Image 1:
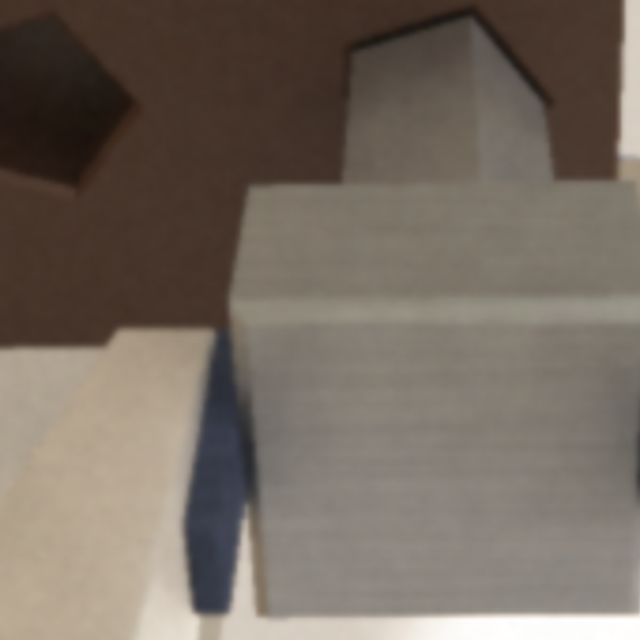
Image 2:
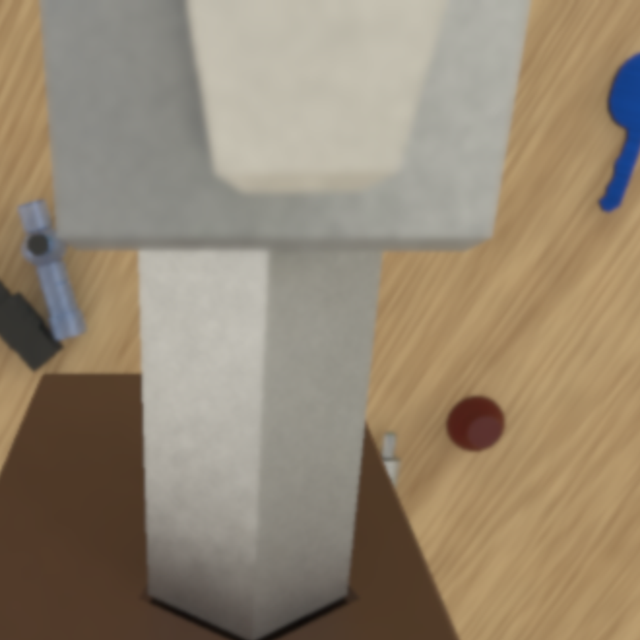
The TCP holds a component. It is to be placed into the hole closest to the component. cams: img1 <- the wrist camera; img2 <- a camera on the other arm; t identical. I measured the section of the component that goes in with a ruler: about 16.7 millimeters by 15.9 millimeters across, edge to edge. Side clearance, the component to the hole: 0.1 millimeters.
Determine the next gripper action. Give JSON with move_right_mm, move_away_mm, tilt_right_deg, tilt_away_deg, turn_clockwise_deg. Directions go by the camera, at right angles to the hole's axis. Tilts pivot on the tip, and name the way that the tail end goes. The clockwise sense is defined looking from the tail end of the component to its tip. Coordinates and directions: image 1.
{"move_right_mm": 0.0, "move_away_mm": -0.1, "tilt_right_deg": 0, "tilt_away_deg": 0, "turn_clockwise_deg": 0}
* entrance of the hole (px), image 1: (439, 103)
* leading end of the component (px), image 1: (439, 105)
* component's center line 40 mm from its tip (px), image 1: (445, 417)
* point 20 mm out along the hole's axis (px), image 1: (441, 235)
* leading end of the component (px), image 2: (245, 575)
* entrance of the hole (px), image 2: (247, 577)
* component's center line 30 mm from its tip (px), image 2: (258, 227)
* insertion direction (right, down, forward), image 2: [0.00, 0.88, 0.47]
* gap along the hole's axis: 0.2 mm
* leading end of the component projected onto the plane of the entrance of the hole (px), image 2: (245, 577)
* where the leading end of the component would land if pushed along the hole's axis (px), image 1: (439, 104)
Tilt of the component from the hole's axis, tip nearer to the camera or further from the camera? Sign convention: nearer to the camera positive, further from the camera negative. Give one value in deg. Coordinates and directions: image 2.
0
